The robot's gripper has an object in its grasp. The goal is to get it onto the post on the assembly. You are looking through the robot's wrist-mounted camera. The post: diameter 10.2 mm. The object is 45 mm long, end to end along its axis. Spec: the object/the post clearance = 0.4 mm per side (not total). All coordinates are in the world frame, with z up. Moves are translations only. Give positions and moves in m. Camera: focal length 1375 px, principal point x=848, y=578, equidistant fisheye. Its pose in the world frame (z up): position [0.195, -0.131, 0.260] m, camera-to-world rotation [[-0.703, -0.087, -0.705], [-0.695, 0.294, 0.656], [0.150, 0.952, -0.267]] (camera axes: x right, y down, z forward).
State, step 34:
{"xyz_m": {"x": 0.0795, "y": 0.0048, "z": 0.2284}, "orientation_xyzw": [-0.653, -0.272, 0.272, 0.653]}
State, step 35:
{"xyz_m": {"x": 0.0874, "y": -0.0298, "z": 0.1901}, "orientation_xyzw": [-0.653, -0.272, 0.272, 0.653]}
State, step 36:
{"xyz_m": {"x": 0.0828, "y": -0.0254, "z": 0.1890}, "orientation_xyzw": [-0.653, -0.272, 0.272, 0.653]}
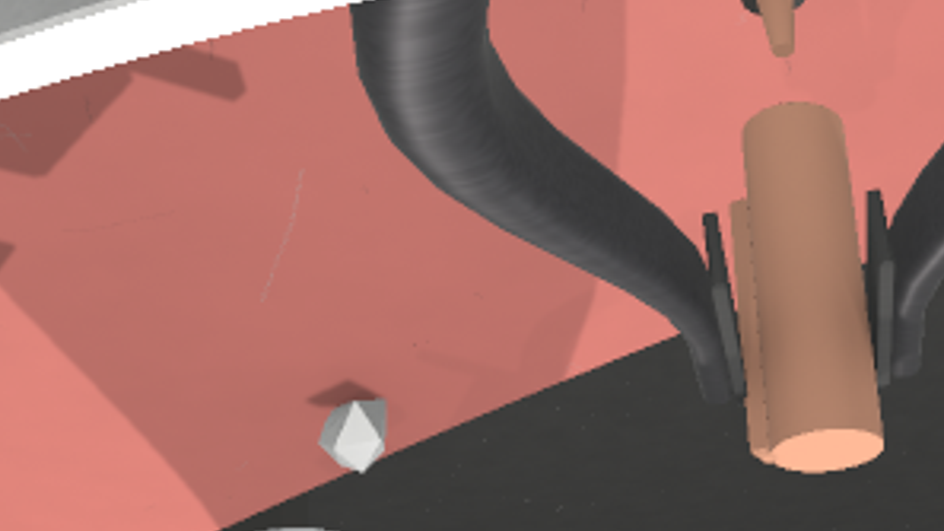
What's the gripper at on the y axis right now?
-0.0254
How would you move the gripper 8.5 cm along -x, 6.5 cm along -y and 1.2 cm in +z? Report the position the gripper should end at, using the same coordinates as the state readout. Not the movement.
{"x": -0.0022, "y": -0.0904, "z": 0.2010}
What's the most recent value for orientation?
[-0.653, -0.272, 0.272, 0.653]
